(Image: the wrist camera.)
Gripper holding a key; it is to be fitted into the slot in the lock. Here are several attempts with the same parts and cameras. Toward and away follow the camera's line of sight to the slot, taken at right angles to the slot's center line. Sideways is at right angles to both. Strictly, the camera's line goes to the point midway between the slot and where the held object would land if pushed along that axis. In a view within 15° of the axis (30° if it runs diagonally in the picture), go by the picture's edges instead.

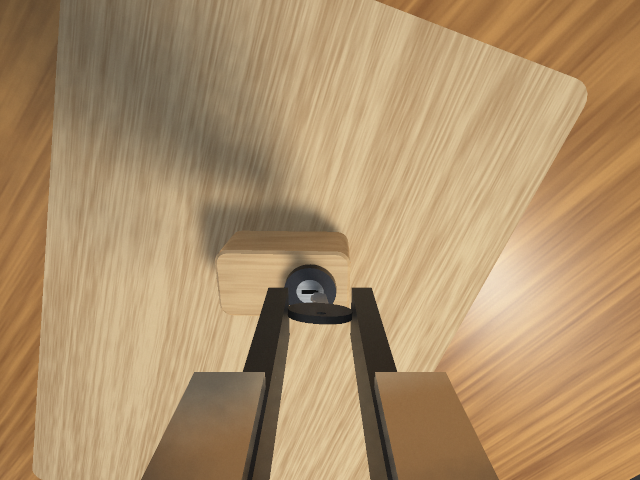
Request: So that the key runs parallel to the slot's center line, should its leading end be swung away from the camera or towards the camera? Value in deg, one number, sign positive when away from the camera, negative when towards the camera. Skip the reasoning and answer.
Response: -20
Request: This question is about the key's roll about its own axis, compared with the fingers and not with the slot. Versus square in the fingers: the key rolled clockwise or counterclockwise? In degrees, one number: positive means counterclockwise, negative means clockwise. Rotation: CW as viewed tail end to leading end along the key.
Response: -3
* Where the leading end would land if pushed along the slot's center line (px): [317, 293]

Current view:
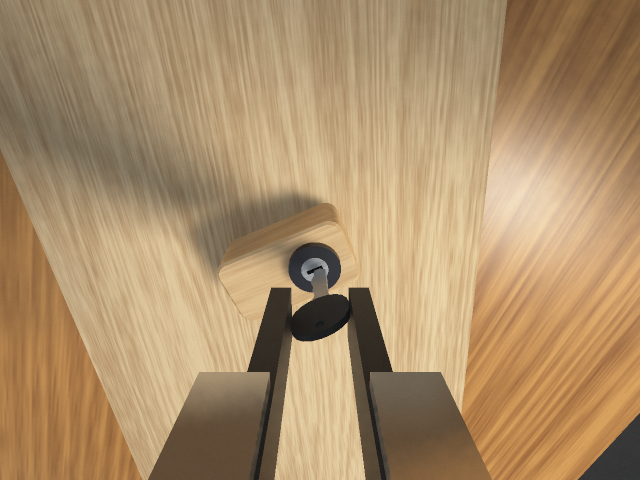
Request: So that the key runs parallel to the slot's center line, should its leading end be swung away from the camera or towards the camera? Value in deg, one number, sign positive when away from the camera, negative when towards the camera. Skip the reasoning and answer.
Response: -4
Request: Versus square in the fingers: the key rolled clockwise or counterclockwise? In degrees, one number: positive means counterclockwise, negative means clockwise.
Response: 22
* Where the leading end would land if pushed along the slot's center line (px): [317, 269]

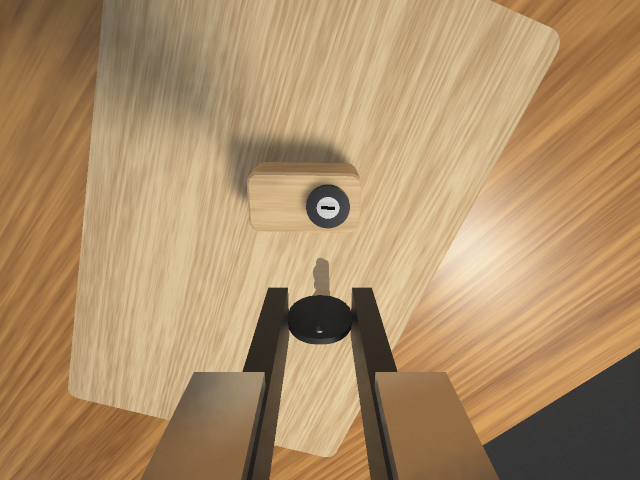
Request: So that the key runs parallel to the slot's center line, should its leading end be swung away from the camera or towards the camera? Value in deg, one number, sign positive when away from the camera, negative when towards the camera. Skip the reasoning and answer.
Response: 6
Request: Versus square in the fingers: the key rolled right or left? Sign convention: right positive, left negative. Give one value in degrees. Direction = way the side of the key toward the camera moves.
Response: 0
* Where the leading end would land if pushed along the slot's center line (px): [320, 224]

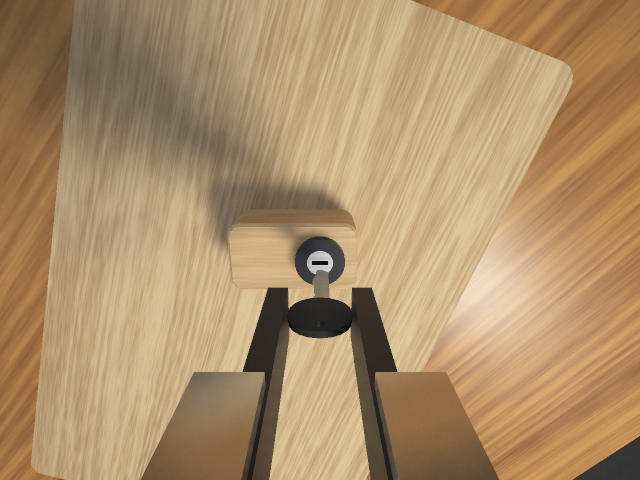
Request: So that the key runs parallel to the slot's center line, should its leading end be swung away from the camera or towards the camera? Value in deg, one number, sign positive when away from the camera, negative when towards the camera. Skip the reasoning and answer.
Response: 0
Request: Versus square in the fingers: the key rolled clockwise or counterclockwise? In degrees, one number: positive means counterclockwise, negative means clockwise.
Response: 0
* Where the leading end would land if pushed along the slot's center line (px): [319, 263]

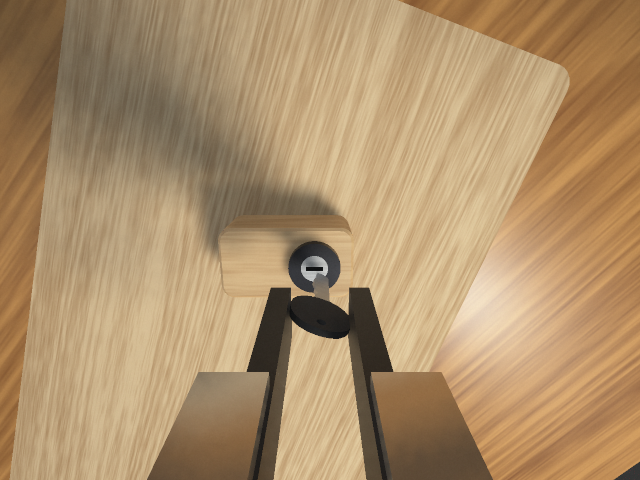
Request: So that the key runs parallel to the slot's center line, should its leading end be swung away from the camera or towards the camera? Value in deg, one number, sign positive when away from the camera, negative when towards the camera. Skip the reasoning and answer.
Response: 0
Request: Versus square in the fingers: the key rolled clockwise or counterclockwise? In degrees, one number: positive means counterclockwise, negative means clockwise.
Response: -19
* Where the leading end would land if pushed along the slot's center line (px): [319, 272]

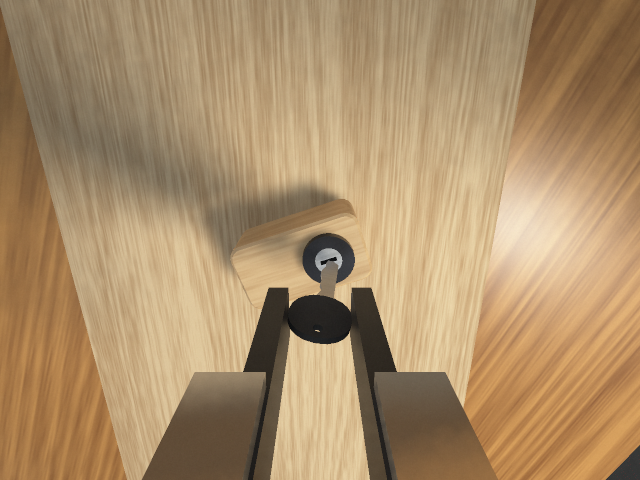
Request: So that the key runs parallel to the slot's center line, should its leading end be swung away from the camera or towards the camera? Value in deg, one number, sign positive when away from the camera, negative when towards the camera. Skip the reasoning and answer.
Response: 6
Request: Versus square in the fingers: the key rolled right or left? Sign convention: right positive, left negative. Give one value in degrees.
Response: 8
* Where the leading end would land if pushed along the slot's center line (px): [330, 258]

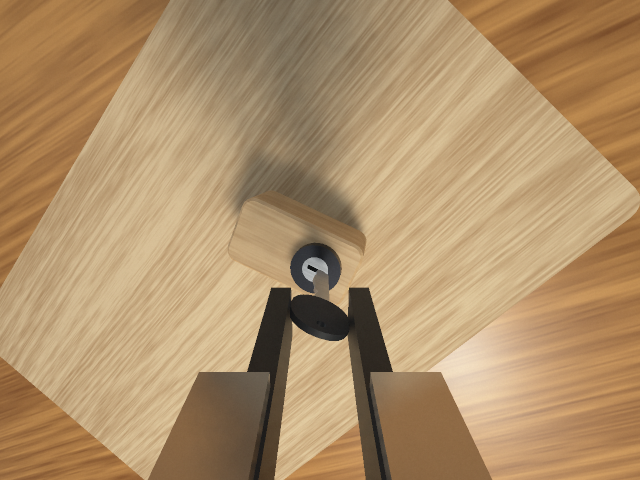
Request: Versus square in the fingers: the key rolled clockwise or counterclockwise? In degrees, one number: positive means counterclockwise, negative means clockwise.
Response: -22
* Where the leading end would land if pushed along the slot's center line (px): [321, 267]
